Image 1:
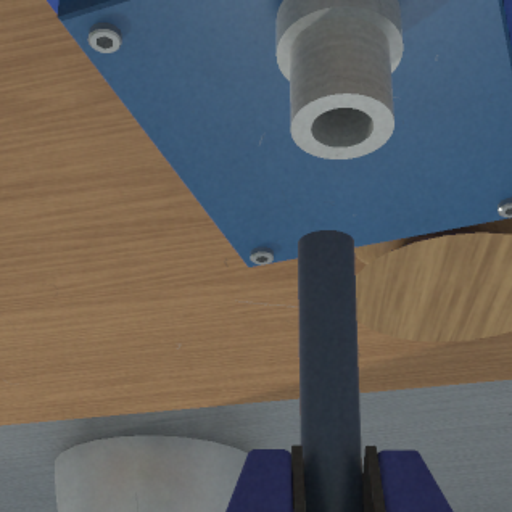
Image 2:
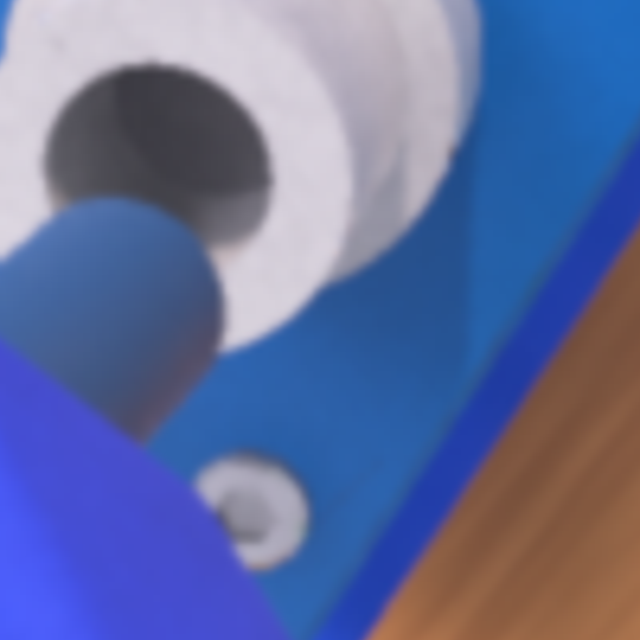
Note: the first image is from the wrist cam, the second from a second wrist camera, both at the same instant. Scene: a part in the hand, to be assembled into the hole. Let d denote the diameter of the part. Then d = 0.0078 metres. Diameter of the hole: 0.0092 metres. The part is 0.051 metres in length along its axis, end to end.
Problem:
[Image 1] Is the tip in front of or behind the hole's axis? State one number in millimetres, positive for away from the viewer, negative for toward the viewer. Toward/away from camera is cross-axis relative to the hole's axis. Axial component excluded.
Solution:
-1.3

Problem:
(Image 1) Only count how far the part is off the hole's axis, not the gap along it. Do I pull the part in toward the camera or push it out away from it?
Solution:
Push it out away from the camera, 1.3 mm.

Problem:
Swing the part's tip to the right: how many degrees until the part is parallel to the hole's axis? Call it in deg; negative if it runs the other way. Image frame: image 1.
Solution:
-0.3

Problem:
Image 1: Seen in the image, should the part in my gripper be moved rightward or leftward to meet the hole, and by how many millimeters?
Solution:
Rightward, 2.9 mm

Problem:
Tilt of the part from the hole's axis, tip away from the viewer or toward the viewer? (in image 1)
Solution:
Toward

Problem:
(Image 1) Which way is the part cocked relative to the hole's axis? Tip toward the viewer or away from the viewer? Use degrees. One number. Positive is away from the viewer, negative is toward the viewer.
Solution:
-3.6

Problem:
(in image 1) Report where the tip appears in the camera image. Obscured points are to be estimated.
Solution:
(325, 243)

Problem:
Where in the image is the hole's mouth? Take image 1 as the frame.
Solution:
(342, 128)

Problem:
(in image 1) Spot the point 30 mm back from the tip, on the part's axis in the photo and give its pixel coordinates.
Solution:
(331, 454)

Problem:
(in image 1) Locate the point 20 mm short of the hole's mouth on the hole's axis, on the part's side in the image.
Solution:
(346, 246)

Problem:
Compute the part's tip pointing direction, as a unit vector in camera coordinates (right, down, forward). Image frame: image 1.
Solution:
[0.01, -0.95, 0.32]

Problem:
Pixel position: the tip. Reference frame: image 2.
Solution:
(116, 306)

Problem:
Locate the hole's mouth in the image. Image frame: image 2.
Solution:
(156, 174)

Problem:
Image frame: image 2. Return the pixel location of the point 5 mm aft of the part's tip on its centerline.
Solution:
(78, 344)

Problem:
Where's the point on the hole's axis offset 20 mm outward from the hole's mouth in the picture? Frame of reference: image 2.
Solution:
(36, 331)

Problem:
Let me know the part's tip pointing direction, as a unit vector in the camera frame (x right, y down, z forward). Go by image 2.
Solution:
[0.41, -0.23, 0.88]

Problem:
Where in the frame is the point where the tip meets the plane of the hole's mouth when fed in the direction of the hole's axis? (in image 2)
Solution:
(230, 149)

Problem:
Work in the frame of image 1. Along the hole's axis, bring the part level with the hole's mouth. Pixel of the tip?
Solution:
(322, 124)
